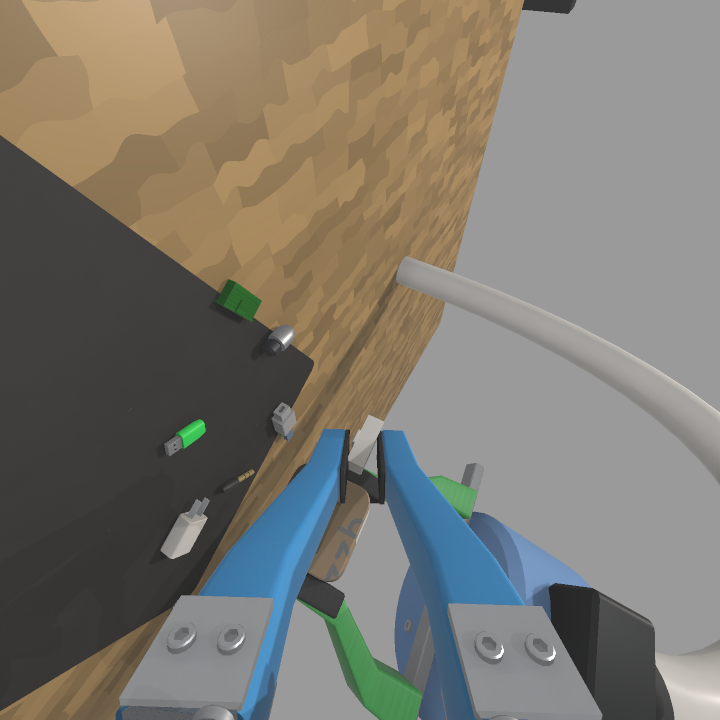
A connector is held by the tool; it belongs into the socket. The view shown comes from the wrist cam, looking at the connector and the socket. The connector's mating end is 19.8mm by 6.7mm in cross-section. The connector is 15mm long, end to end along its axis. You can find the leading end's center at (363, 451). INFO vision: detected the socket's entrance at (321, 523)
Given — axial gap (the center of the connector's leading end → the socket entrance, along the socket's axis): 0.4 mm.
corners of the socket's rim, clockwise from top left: (326, 495), (341, 503), (316, 555), (300, 545)
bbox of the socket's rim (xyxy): [300, 495, 341, 555]
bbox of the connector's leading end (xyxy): [346, 429, 378, 475]
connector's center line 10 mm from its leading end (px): (364, 444)
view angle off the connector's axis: 18°
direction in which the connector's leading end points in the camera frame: [-0.06, 0.54, 0.84]
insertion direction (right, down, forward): [0.00, 0.57, 0.82]
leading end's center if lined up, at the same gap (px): (321, 523)
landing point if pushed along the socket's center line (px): (363, 452)
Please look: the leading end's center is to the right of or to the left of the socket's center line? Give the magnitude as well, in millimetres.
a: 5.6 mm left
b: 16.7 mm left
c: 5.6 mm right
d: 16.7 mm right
d
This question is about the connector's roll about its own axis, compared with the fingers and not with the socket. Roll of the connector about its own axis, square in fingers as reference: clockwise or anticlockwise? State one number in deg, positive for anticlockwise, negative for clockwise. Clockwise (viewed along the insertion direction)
-24
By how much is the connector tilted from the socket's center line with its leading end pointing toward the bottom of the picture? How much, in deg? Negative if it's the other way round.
-2
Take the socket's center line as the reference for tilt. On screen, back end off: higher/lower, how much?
Lower, 2°
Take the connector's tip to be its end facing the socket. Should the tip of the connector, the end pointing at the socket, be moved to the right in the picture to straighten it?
Yes
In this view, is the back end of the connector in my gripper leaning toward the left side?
No
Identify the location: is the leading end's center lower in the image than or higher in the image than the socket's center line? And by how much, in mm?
29.2 mm higher
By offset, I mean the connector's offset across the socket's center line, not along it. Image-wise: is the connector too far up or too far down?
Too far up
